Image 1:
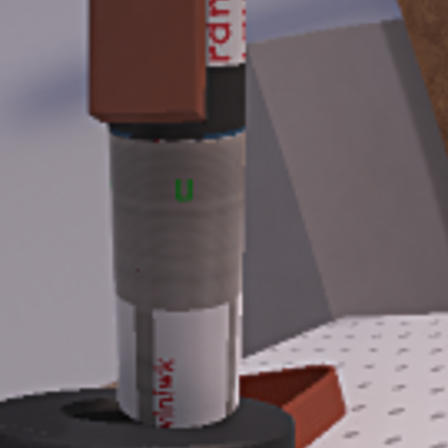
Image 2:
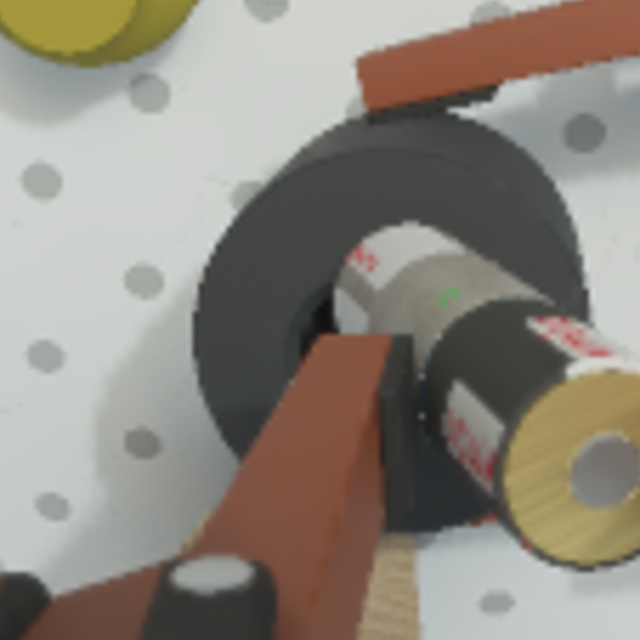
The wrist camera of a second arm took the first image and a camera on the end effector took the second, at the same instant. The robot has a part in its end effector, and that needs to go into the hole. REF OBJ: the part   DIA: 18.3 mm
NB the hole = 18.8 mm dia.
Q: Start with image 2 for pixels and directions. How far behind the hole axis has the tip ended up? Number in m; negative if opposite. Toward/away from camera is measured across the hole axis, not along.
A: -0.0099

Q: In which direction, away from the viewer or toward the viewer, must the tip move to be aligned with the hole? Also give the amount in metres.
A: away, 0.0099 m

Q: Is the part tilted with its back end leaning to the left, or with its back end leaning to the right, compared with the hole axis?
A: right

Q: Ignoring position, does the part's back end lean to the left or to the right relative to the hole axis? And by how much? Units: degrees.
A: right, 17°

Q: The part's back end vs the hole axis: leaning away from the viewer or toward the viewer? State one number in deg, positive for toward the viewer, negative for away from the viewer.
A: 8

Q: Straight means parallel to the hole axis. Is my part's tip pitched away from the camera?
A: Yes.
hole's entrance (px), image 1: (129, 409)
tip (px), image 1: (178, 400)
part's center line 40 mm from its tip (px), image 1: (176, 137)
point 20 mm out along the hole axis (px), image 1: (130, 284)
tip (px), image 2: (407, 298)
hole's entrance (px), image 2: (370, 360)
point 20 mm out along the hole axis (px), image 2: (353, 413)
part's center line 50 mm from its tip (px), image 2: (541, 415)
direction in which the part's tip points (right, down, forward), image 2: [-0.35, -0.13, 0.93]
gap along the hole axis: 0.0028 m
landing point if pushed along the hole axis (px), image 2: (409, 292)
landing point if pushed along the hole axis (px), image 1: (178, 417)
